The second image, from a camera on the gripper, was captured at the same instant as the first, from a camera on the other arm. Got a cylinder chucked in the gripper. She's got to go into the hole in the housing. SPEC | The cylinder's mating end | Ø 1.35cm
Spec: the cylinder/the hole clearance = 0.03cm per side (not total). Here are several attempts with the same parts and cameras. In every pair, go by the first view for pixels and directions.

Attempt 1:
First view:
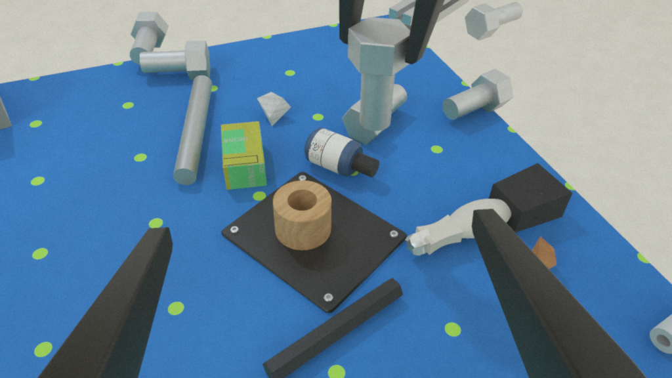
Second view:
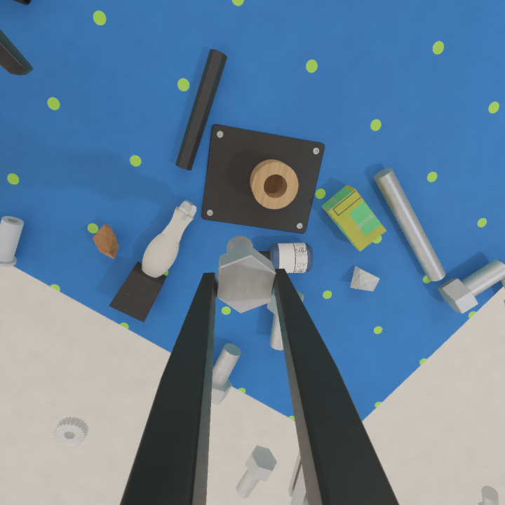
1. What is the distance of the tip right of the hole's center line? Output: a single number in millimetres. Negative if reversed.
31.9

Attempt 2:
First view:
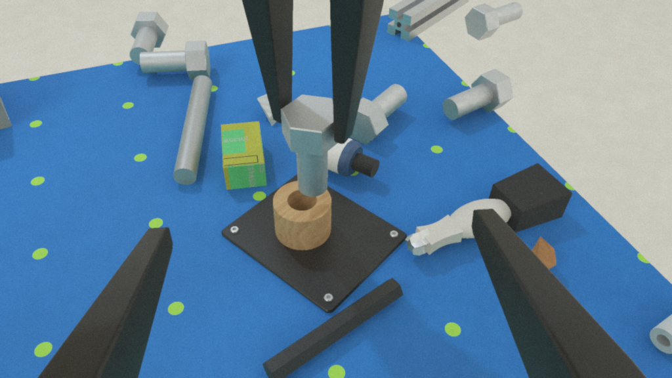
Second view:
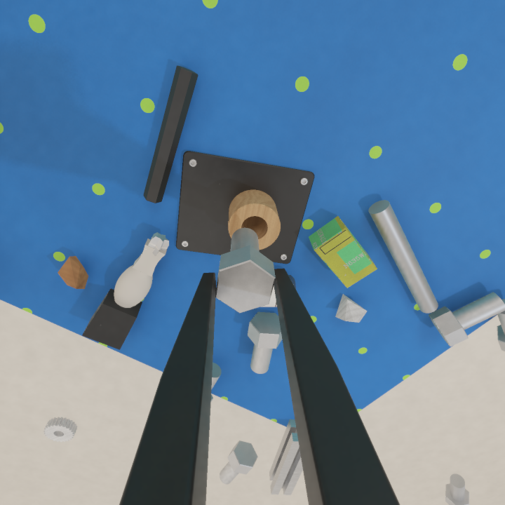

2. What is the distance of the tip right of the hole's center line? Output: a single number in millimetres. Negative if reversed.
5.0

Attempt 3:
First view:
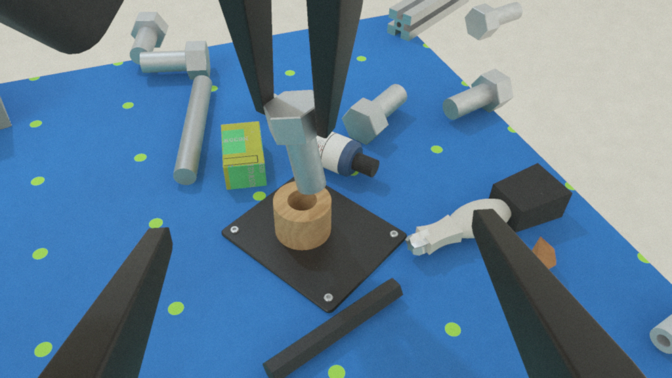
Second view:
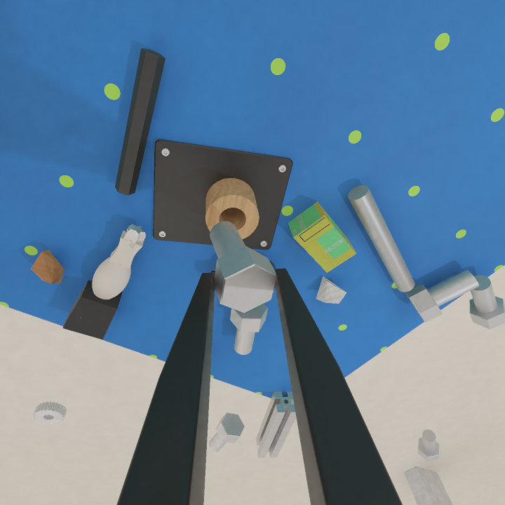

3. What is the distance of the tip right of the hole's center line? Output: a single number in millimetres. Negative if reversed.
4.5

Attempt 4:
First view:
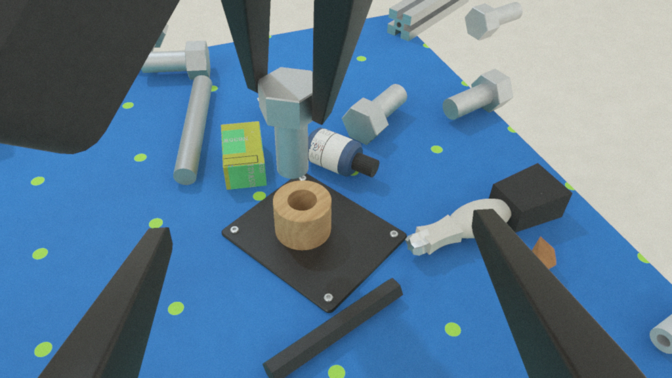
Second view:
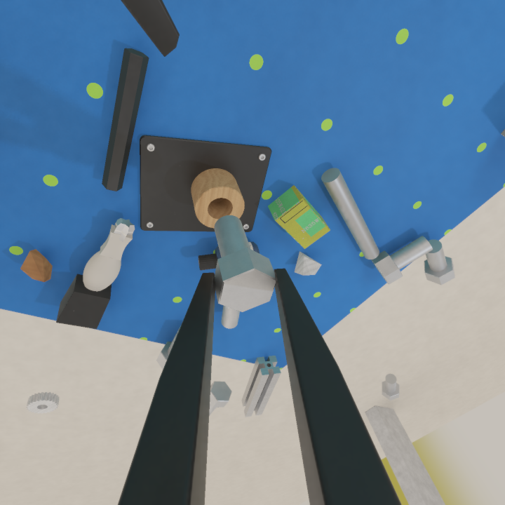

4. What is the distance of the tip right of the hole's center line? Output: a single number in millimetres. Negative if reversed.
-3.7

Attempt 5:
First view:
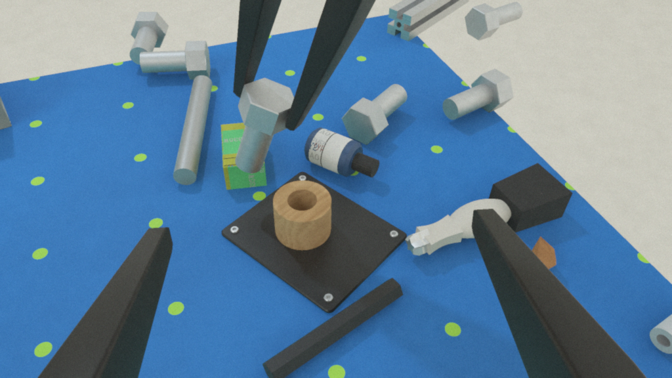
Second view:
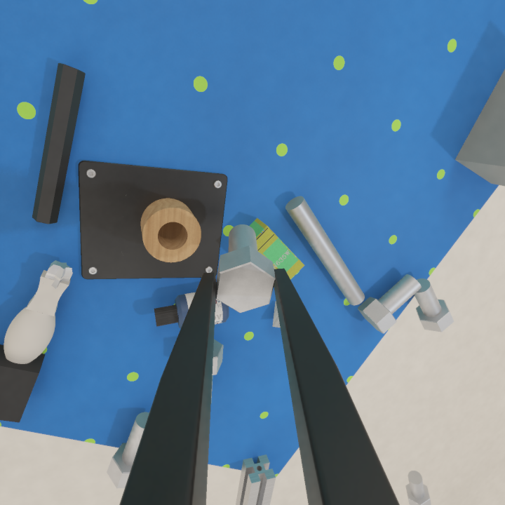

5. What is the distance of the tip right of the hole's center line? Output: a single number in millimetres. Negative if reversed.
-24.1

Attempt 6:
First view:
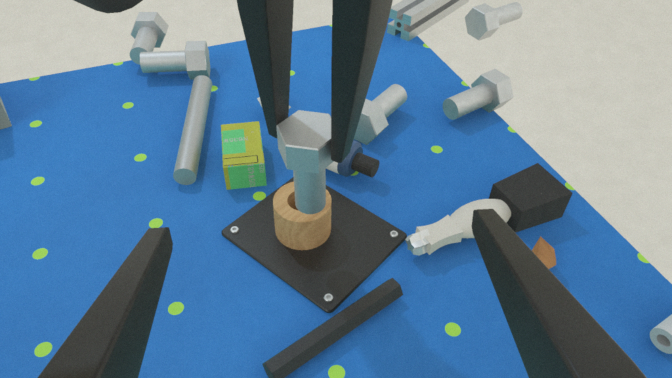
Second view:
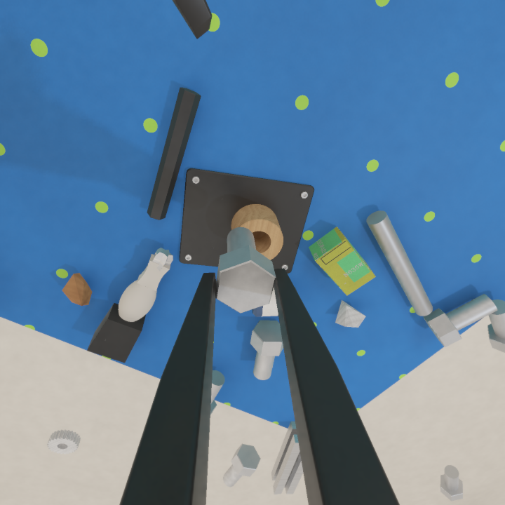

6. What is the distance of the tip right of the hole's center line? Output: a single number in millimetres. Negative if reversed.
3.8
